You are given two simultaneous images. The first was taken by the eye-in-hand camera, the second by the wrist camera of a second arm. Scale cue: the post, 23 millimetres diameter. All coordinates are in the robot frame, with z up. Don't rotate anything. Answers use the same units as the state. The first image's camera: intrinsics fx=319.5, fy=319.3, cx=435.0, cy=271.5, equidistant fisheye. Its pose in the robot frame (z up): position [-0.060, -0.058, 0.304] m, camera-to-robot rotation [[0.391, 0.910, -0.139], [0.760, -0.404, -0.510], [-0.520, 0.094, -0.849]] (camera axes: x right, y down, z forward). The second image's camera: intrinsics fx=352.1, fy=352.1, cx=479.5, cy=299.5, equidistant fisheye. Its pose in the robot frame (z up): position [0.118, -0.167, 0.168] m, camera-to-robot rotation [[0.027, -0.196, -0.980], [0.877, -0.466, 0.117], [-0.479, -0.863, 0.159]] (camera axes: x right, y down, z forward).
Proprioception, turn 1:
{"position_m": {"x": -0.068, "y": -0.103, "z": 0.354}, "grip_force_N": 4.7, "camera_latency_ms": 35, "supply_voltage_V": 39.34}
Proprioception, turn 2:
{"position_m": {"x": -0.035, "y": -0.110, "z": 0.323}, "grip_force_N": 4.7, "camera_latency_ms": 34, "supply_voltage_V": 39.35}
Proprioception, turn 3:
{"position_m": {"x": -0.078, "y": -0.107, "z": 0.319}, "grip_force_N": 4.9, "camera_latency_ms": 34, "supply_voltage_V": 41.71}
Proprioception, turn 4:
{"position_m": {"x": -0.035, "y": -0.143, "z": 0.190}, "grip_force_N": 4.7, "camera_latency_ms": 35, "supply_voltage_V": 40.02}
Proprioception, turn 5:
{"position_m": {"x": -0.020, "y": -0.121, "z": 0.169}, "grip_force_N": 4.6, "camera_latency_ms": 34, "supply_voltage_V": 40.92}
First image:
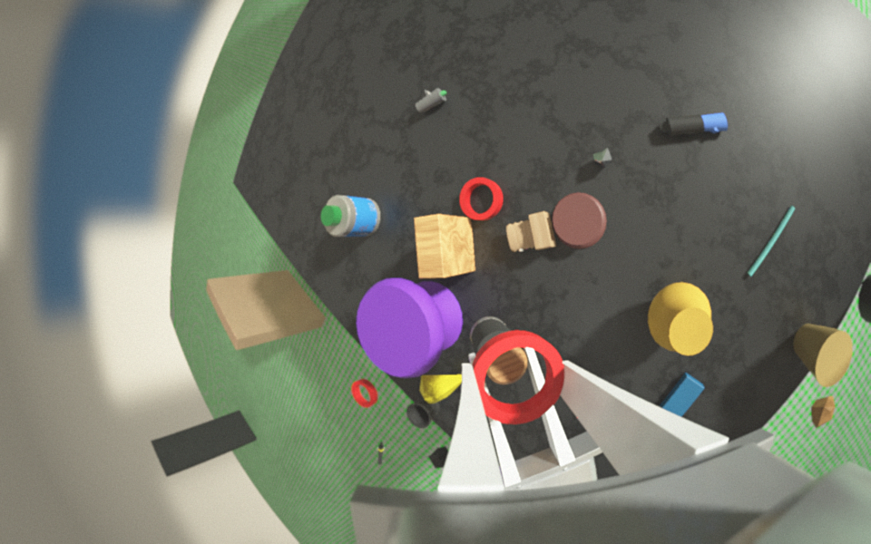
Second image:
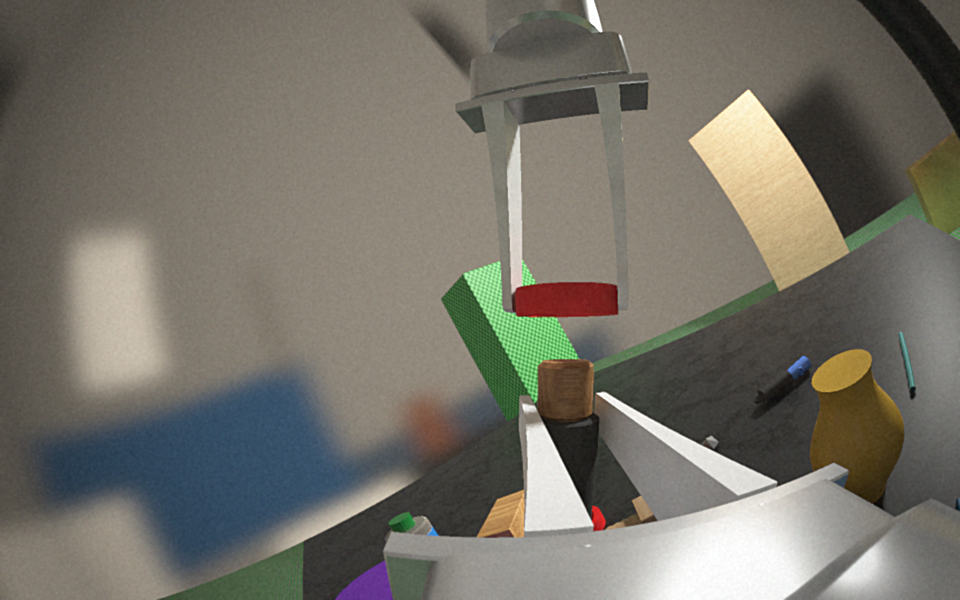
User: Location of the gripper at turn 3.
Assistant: {"x": -0.078, "y": -0.107, "z": 0.319}

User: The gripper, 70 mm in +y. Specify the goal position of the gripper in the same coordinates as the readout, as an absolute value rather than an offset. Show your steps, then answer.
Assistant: Now at {"x": -0.020, "y": -0.121, "z": 0.169}
Move by {"x": 0.000, "y": 0.070, "z": 0.000}
x: -0.020 + 0.000 = -0.020
y: -0.121 + 0.070 = -0.051
z: 0.169 + 0.000 = 0.169
=> {"x": -0.020, "y": -0.051, "z": 0.169}
